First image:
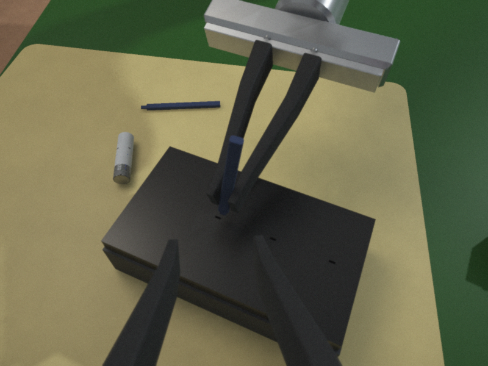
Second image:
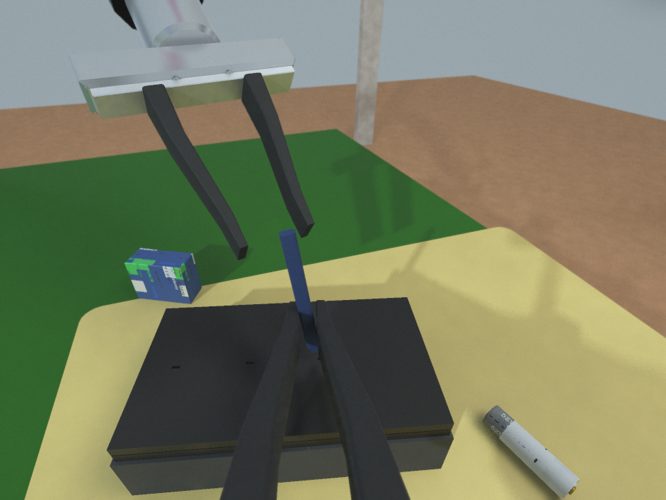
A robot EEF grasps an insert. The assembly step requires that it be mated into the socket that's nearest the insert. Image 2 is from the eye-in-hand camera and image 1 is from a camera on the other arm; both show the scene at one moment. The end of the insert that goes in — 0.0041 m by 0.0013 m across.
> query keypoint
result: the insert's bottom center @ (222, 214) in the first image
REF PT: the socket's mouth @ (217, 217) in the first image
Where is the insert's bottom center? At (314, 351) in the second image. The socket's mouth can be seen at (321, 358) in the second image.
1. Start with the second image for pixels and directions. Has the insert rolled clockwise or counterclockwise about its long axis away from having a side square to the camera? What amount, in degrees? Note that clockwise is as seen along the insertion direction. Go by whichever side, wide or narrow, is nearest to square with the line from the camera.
Unclear from this view: somewhere between 13 degrees clockwise and 27 degrees counterclockwise. A closer look or another angle would help.

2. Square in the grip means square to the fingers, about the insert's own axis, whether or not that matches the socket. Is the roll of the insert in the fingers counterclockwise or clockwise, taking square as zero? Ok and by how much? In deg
Can't tell exactly from this view: probably between 8 degrees clockwise and 32 degrees counterclockwise. A closer look or another angle would help.

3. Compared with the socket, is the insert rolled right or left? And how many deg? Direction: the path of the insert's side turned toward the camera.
Can't tell exactly from this view: somewhere between 6 degrees left and 34 degrees right. A closer look or another angle would help.

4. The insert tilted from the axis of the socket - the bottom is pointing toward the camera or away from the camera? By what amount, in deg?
0 degrees

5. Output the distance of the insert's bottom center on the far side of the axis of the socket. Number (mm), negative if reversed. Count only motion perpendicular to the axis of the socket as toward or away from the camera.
-0.4

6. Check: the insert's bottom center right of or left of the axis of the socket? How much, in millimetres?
Left, 3.9 mm

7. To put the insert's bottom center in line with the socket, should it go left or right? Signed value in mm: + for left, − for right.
-3.9

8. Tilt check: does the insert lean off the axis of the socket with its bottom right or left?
Right
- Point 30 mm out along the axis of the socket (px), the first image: (215, 193)
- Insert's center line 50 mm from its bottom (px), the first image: (230, 173)
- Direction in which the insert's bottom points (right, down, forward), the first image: [-0.13, 0.53, 0.84]
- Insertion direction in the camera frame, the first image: [-0.01, 0.58, 0.82]
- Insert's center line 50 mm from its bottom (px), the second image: (299, 285)
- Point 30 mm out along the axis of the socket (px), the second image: (321, 322)
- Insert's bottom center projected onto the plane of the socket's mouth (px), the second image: (314, 359)
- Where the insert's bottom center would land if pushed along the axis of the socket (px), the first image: (223, 219)

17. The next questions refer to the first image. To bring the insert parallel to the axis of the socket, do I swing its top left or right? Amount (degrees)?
Left, 7 degrees

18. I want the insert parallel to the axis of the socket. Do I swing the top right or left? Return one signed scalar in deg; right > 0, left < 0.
-7
